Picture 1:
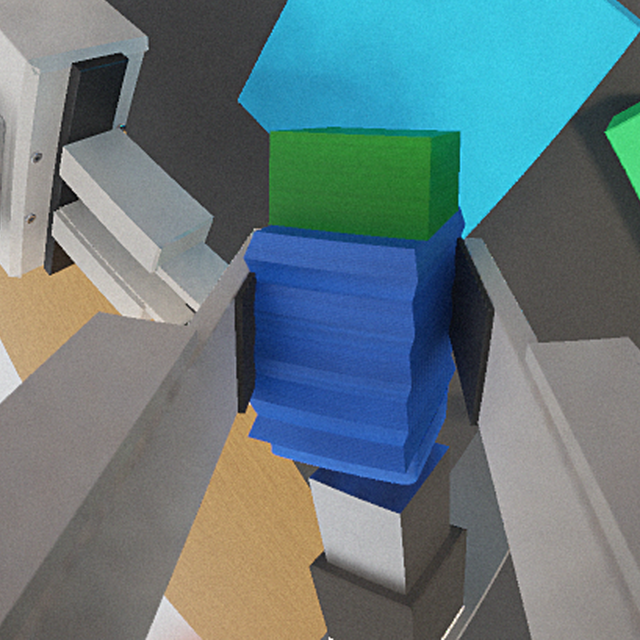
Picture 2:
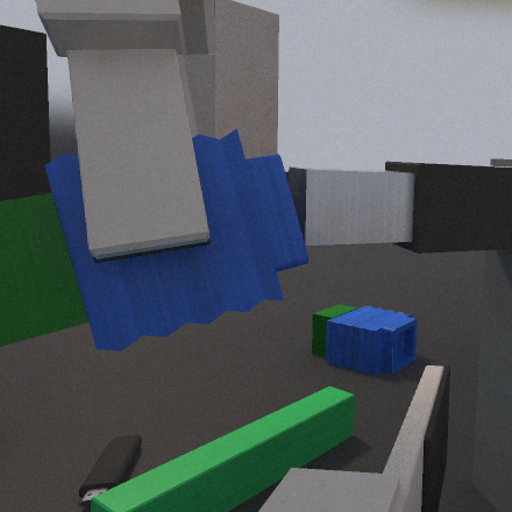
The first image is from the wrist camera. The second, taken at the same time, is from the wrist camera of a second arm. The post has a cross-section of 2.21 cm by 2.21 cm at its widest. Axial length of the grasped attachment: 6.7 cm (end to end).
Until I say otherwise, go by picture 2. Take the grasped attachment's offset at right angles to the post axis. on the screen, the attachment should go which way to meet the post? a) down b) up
b
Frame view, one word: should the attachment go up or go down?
up
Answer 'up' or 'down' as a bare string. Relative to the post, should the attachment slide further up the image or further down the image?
up
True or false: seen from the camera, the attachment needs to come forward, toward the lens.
False
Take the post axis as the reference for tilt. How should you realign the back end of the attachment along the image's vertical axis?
Tilt it up
